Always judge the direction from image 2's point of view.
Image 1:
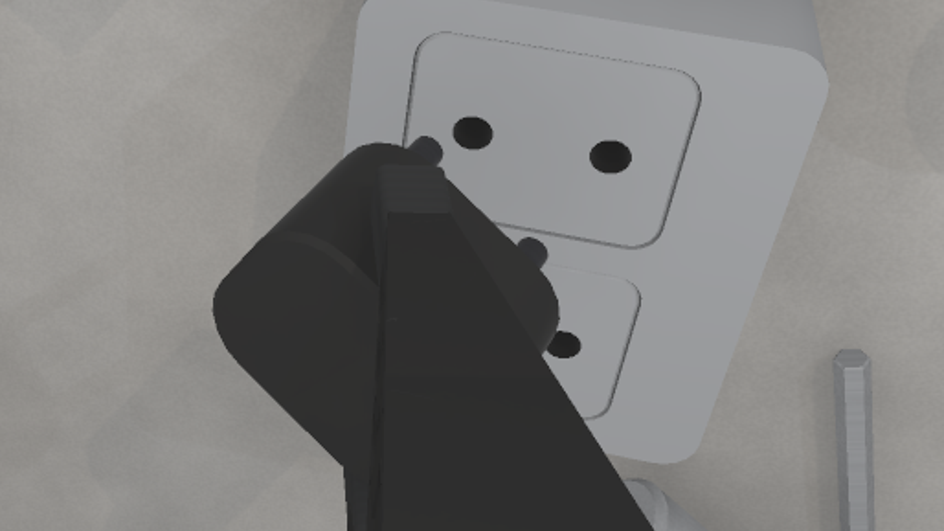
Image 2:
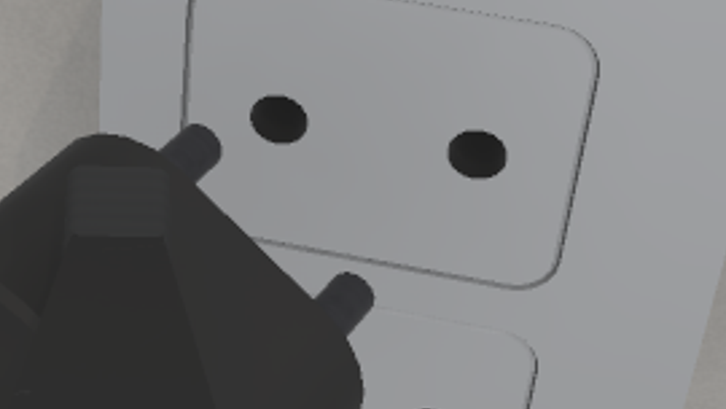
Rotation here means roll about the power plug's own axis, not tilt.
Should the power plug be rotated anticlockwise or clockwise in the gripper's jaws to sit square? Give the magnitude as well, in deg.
Anticlockwise, 29.0°
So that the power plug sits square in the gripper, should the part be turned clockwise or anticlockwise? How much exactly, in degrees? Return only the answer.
Anticlockwise, 29.0°
